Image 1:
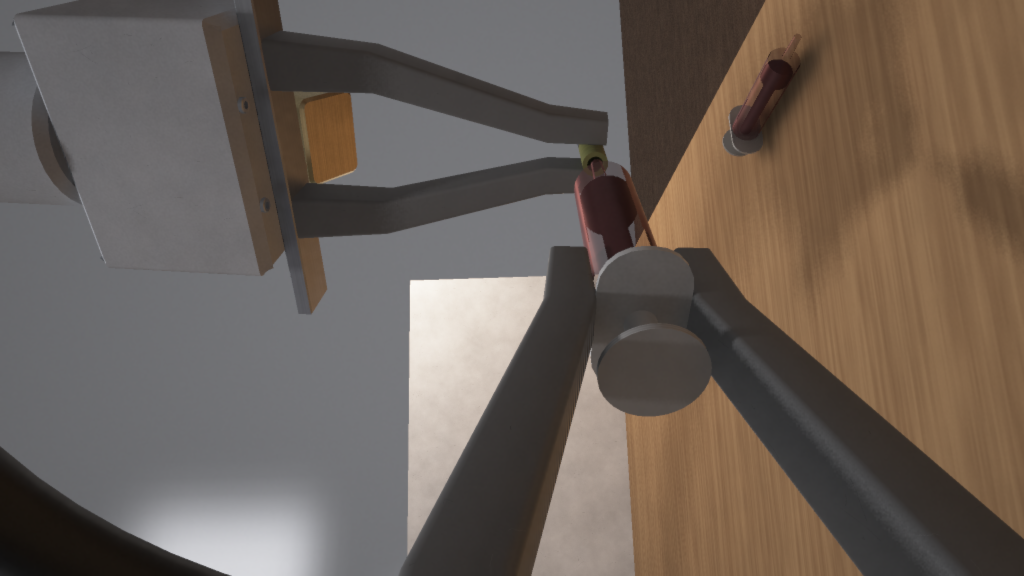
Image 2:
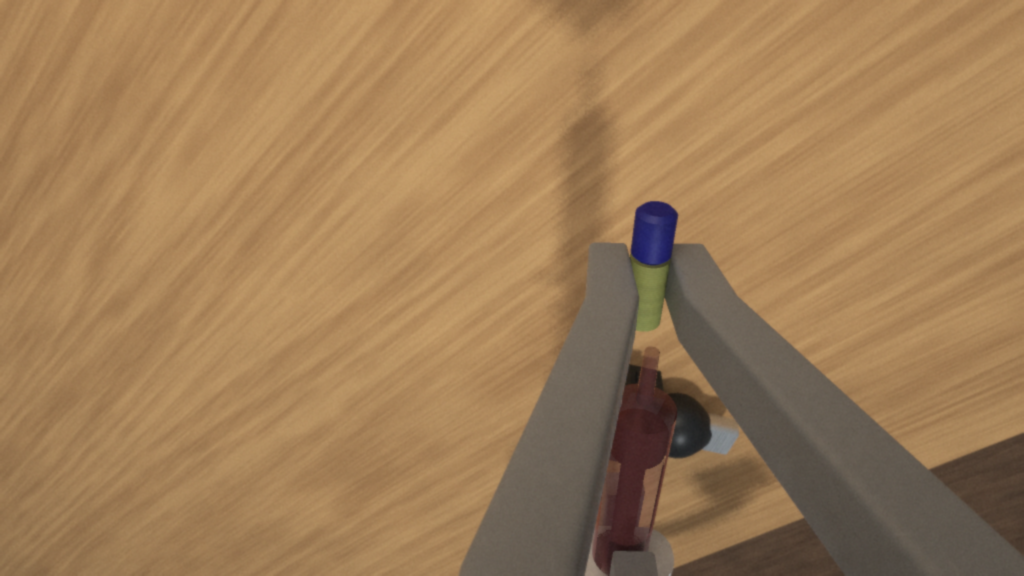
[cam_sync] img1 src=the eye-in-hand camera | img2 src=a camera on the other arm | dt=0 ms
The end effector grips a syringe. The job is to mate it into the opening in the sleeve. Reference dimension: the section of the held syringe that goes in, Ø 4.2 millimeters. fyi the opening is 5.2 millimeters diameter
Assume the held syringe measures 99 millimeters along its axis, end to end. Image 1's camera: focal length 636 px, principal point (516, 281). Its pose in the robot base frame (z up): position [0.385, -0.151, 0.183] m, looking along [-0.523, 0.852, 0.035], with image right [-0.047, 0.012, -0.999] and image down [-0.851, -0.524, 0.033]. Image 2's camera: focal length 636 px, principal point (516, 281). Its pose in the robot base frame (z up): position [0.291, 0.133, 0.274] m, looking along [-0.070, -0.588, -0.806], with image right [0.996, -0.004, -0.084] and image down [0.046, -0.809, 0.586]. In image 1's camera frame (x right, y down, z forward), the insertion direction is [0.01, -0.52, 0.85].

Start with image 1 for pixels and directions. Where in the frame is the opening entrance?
(595, 164)
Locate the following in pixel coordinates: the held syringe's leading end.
(596, 164)
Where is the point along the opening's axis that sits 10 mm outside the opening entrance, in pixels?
(598, 176)
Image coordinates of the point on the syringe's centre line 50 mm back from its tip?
(617, 240)
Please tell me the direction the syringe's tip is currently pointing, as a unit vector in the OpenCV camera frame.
[0.01, -0.52, 0.85]
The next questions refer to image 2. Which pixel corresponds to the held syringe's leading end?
(652, 351)
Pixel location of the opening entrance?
(641, 319)
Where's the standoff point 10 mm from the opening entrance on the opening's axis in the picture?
(636, 352)
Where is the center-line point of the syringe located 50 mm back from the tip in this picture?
(629, 486)
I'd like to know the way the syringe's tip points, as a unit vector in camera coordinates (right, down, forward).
[0.00, -0.81, -0.59]
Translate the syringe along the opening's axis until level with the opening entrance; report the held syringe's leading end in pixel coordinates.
(657, 321)
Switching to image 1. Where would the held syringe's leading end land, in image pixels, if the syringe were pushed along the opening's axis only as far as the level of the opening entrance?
(593, 154)
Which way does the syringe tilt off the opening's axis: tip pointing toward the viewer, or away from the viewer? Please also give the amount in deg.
0°
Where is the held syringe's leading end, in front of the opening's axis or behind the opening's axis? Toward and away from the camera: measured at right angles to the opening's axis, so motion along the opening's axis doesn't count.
In front
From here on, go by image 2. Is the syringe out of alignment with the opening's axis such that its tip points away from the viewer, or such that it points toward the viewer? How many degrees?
0°
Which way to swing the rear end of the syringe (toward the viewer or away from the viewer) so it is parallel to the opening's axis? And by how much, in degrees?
0°
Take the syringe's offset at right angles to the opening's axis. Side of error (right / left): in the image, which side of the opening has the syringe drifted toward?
Right
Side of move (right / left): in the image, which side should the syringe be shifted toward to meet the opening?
Left
